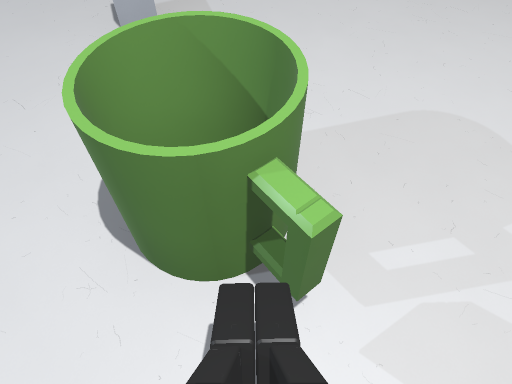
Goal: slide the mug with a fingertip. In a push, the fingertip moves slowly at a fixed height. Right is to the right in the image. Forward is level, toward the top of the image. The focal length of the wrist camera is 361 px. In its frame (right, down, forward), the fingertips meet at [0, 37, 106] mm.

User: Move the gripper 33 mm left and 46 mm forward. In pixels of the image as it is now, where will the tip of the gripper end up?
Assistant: [167, 194]

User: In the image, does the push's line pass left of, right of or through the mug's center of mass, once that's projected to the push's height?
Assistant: Left of it

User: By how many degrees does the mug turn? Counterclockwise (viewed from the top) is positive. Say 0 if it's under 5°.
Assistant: -21
